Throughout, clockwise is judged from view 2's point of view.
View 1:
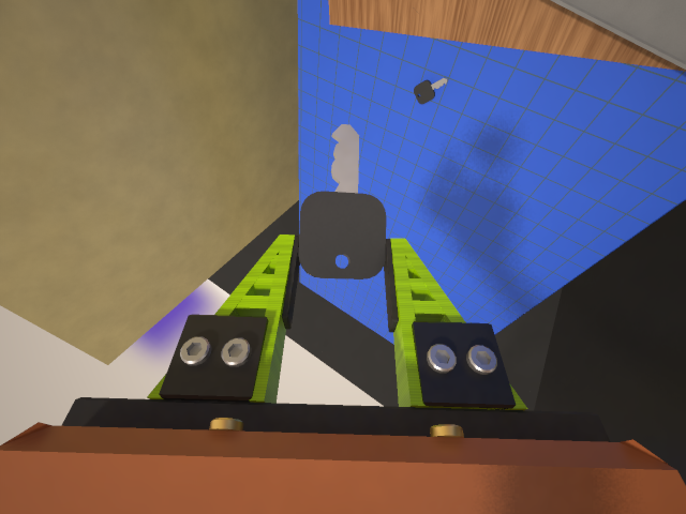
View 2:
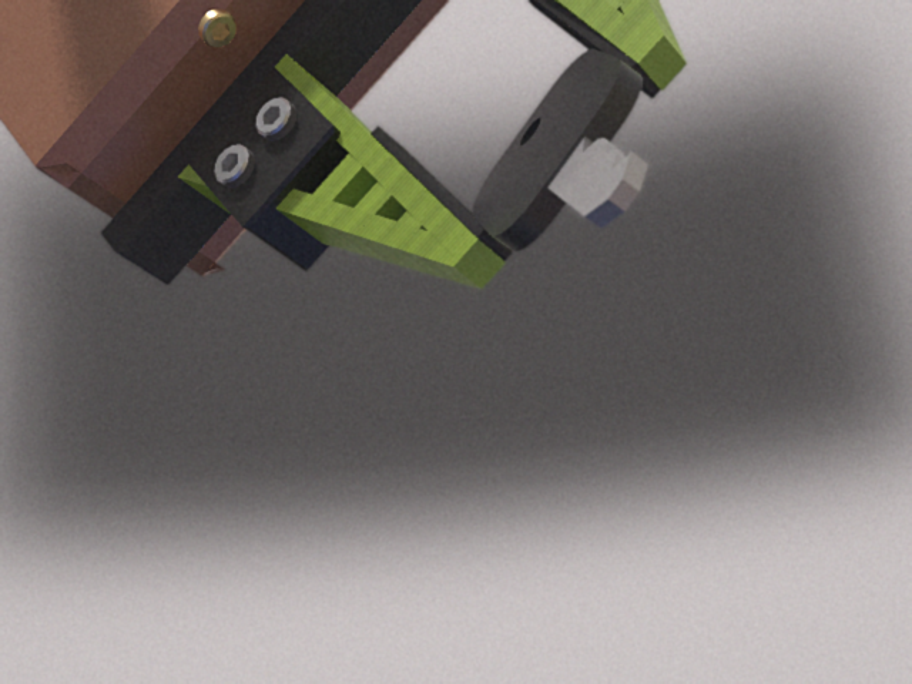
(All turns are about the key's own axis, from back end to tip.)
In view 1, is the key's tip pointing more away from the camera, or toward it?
away
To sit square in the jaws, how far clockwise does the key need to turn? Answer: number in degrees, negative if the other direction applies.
+7
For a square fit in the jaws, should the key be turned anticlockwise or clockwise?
clockwise
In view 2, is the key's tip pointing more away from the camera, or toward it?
toward
